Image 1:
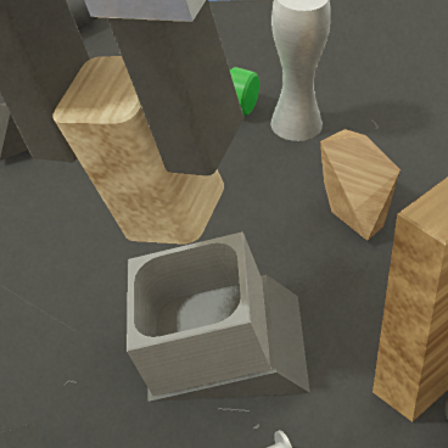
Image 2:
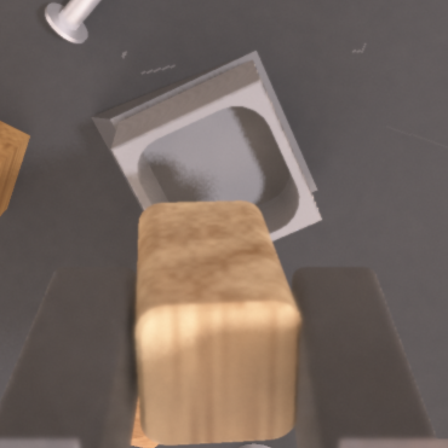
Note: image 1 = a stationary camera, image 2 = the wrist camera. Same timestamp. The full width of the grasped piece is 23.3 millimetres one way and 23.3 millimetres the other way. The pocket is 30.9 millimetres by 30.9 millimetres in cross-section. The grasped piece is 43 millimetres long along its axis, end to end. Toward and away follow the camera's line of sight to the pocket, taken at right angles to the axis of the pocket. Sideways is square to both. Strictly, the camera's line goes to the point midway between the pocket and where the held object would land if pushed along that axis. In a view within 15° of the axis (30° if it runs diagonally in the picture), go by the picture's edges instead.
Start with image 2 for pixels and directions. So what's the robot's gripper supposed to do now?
Swing the grasped piece's rear end 3° left, pivoting on its tip. Twist it 25° counterclockwise, as seen from its rear end. Move the grasped piece 4.5 mm right and 4.6 mm to the near side. Then push it straight in.
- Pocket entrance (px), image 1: [186, 288]
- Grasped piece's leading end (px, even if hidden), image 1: [175, 211]
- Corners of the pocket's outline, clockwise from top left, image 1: [134, 262], [235, 237], [242, 317], [133, 342]
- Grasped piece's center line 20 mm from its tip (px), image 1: [146, 157]
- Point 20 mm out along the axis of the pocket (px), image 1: [163, 240]
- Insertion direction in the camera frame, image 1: [0.22, 0.63, 0.74]
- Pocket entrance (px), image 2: [219, 185]
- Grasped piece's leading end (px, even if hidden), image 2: [201, 257]
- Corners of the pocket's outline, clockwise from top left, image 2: [124, 154], [254, 93], [310, 216], [186, 269]
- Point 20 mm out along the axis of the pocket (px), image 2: [222, 220]
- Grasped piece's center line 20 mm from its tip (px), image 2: [208, 304]
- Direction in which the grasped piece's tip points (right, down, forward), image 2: [-0.09, -0.40, 0.91]
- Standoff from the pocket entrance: 26.9 mm
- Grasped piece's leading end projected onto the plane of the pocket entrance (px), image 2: [199, 206]
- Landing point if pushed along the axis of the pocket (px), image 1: [206, 277]
